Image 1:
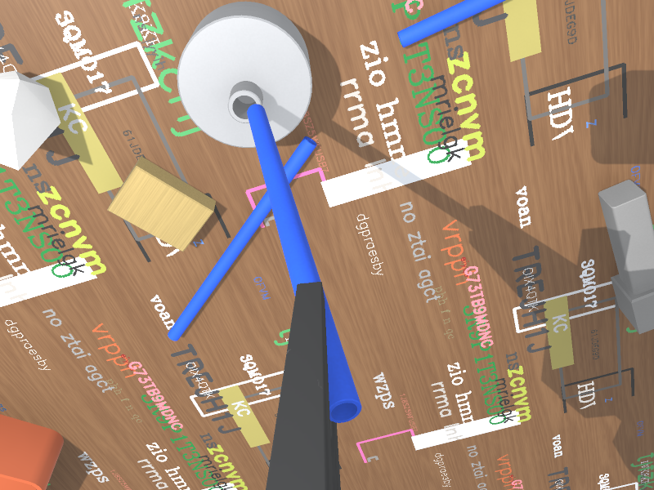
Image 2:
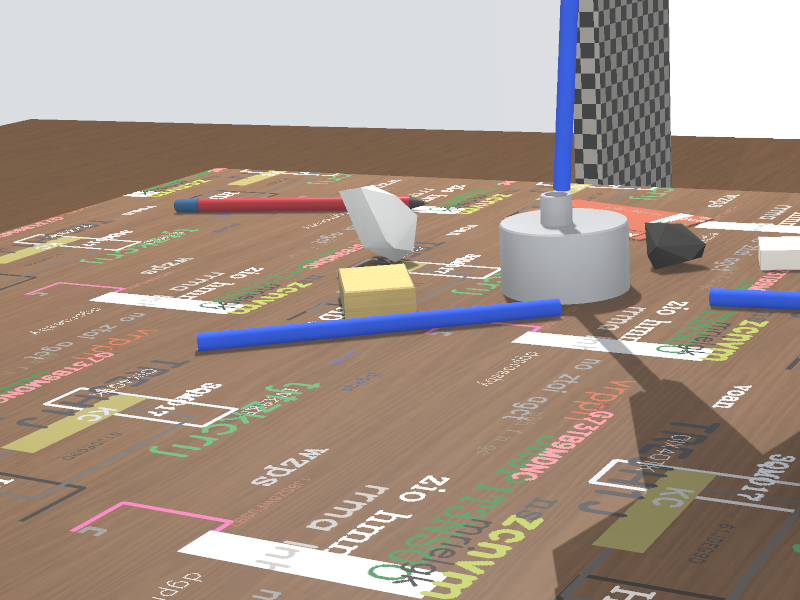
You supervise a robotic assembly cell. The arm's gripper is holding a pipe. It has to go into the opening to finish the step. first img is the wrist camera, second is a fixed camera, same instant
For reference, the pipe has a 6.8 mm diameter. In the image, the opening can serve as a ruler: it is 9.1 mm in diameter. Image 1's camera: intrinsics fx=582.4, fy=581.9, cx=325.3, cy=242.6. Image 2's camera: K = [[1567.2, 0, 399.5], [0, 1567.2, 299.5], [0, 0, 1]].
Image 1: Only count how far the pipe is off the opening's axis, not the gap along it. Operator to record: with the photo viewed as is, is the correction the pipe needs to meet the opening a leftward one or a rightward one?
Leftward
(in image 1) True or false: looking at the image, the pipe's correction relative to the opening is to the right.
False
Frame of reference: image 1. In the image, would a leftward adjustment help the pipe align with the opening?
Yes
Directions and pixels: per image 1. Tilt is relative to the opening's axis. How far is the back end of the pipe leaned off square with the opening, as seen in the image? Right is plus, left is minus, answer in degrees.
9°
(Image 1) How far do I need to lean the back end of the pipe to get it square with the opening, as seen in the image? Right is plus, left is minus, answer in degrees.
-9°
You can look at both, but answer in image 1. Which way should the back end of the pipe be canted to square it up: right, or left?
It should be canted left.
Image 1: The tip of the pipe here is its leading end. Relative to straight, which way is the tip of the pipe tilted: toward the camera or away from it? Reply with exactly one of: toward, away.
toward
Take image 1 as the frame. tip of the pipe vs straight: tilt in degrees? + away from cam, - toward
-2°
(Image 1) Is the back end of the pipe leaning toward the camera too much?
No
